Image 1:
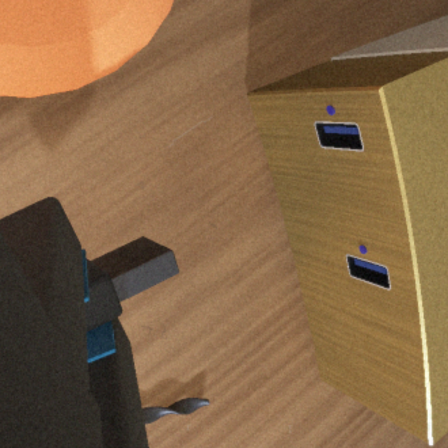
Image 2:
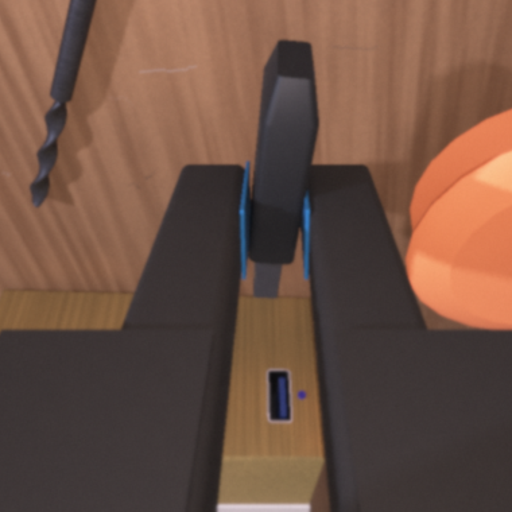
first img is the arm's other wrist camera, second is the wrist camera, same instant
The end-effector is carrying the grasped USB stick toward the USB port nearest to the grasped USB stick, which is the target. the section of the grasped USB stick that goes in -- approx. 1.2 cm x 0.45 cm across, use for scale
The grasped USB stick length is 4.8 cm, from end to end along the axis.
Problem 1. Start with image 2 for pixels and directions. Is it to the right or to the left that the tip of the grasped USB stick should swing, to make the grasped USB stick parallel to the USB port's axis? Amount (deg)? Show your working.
Tip at (265, 272)
30 mm back along its center line: (281, 155)
If it were straight, that would be at (279, 155)
The difference has a component of 1.8 px to the right
At about 6.33 px/mm, that's 1.8 / 6.33 = 0.3 mm
Its tail end leans asin(0.3 / 30) = 1° that way, so its tip points to the left
Final answer: 1° right
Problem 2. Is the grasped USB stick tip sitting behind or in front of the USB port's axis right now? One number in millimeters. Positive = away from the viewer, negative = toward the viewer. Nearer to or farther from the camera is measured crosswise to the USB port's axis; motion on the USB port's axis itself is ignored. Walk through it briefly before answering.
Image 2: tip at (265, 272), USB port at (279, 395)
Image 1: tip at (161, 253), USB port at (338, 135)
Let g be the gap along the axis, d the offset away from image 2's camera, and s the offset to the right in image 2
s ≈ -7.0 mm
In image 2 it looks 21.1 mm out along the axis: 0.46 g + 0.89 d + 0.05 s = 21.1
In image 1 it looks 36.3 mm out along the axis: 0.78 g + 0.55 d - 0.29 s = 36.3
Solving: g = 42.4 mm, d = 2.2 mm
Final answer: 2.2
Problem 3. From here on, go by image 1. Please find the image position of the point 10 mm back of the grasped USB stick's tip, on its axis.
(111, 277)
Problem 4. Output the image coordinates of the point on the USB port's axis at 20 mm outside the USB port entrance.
(261, 172)
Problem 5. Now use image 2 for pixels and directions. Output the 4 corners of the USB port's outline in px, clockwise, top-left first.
(268, 370), (288, 370), (291, 421), (269, 421)
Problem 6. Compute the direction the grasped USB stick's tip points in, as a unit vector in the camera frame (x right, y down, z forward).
[-0.10, 0.73, 0.68]
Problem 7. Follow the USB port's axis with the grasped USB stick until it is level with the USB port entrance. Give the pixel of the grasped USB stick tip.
(252, 381)
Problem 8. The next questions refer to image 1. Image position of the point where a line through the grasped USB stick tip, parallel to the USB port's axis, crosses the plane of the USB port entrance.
(335, 165)
